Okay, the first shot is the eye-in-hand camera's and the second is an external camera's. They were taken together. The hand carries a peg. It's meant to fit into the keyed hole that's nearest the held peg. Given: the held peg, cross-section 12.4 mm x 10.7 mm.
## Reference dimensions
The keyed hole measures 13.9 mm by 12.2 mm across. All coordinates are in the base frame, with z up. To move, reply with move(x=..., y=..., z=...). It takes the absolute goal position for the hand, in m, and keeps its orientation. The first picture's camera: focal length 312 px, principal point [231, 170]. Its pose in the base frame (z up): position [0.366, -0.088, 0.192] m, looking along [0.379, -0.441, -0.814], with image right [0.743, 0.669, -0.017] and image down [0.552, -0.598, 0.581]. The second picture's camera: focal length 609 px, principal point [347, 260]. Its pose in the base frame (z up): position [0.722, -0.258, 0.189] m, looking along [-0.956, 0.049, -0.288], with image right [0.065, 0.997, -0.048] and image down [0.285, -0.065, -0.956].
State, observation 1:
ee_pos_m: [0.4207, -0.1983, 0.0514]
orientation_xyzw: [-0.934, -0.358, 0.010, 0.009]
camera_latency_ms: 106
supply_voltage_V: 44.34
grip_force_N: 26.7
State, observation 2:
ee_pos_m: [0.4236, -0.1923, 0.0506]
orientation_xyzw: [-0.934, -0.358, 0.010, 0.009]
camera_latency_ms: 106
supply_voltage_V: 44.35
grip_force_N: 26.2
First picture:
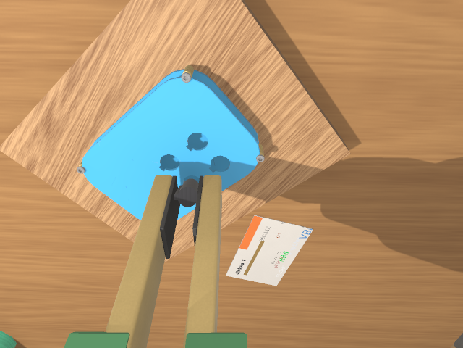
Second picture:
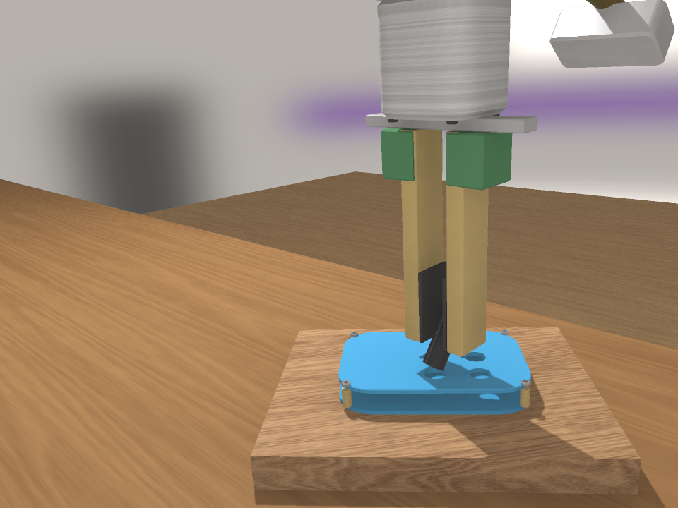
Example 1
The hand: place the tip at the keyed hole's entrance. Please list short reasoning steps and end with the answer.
Now at [0.4236, -0.1923, 0.0506]
Move by [0.0003, 0.0004, -0.0038]
x: 0.4236 + 0.0003 = 0.4239
y: -0.1923 + 0.0004 = -0.1919
z: 0.0506 - 0.0038 = 0.0468
=> move(x=0.4239, y=-0.1919, z=0.0468)
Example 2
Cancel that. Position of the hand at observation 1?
[0.4207, -0.1983, 0.0514]
